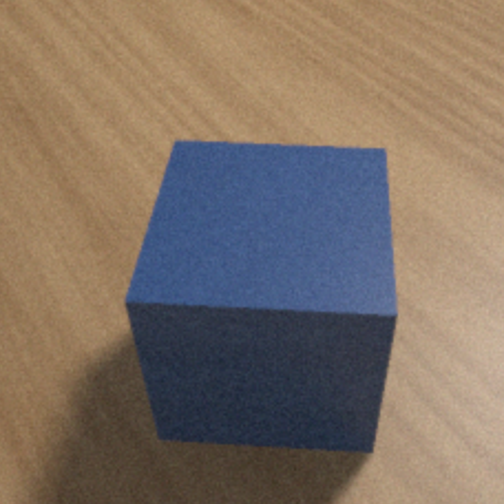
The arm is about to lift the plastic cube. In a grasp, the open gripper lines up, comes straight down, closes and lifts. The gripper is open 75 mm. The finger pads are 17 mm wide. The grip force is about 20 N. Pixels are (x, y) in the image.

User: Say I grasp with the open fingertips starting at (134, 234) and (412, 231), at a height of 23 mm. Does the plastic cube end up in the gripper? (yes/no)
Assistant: yes
